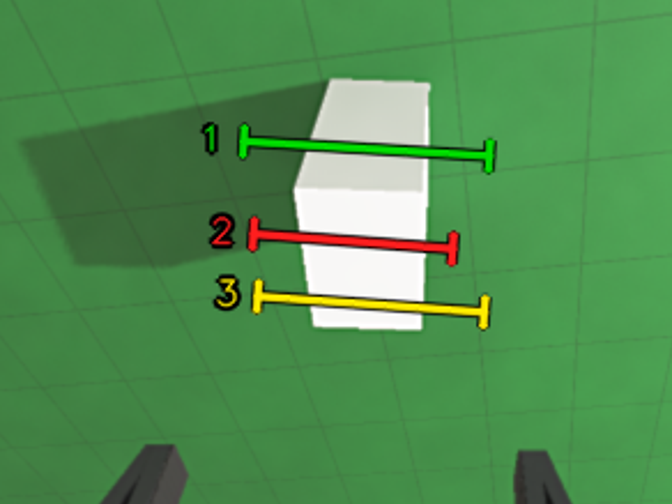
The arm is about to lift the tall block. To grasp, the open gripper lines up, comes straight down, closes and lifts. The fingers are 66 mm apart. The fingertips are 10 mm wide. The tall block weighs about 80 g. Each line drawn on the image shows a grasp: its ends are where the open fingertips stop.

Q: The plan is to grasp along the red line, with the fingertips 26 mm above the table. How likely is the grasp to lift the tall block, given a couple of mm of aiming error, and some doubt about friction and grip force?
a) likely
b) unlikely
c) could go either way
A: a
